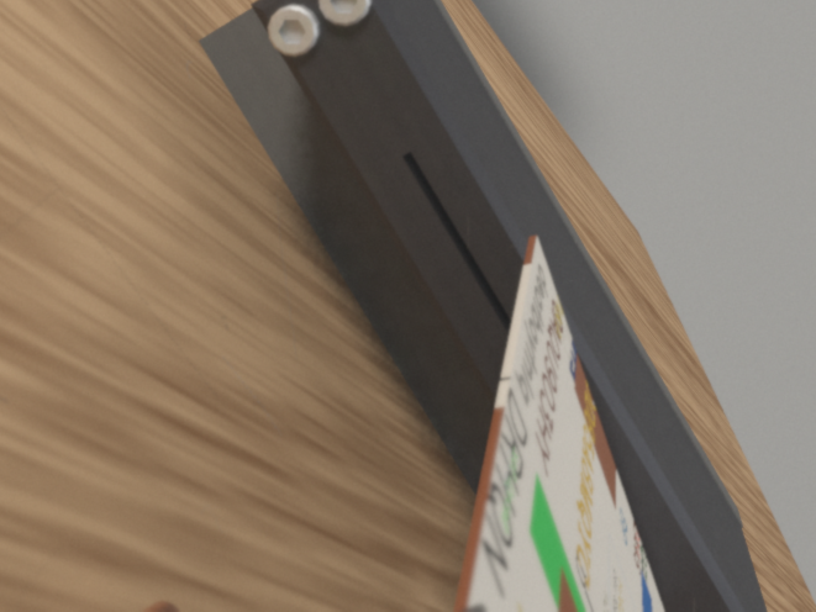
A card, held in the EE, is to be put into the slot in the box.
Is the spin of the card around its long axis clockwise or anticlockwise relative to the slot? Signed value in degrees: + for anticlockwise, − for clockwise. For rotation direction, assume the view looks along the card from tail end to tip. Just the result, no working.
-11
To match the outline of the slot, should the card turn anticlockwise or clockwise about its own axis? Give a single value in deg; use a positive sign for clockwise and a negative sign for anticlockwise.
-11
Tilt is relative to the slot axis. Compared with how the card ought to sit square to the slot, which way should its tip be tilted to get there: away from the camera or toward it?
Away from the camera
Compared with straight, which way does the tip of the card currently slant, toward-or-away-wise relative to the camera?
Toward the camera
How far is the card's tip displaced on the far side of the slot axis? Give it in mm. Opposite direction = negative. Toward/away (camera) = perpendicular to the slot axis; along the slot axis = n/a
11.9
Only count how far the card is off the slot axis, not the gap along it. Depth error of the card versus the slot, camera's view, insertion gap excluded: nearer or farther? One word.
farther
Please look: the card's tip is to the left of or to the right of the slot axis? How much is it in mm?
9.6 mm right
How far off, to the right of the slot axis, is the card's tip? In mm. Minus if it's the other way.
9.6
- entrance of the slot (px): (515, 337)
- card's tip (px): (599, 431)
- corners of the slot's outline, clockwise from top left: (406, 163), (415, 159), (621, 505), (612, 508)
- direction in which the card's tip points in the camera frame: [0.32, -0.29, 0.90]
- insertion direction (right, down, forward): [0.25, -0.25, 0.93]
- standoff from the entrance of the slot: 1.5 mm
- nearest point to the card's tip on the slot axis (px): (515, 342)
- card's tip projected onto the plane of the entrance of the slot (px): (599, 425)
